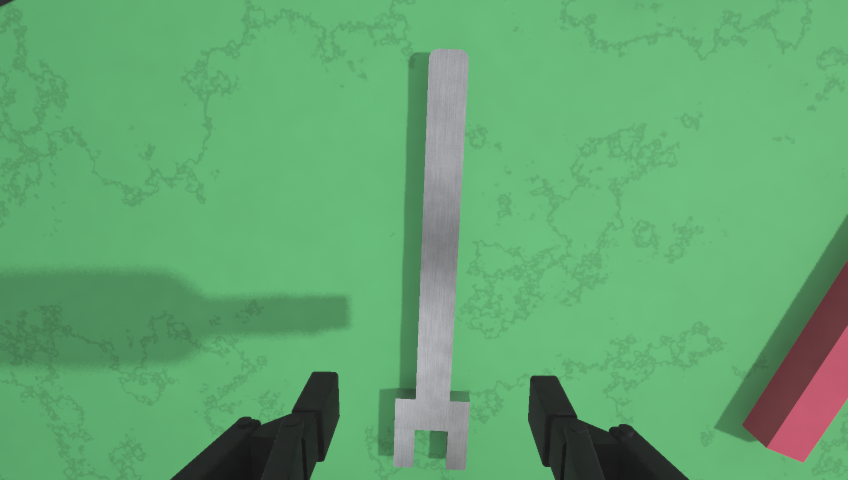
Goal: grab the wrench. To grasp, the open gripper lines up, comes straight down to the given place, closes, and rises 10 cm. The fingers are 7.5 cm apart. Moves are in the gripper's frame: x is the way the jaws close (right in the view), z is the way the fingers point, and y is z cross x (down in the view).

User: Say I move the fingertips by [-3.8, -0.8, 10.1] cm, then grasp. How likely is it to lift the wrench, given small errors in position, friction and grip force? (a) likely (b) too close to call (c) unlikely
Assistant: c

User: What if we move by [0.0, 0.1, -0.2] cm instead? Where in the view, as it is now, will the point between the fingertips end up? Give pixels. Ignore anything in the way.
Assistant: [433, 402]

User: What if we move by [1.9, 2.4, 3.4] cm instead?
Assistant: [472, 404]
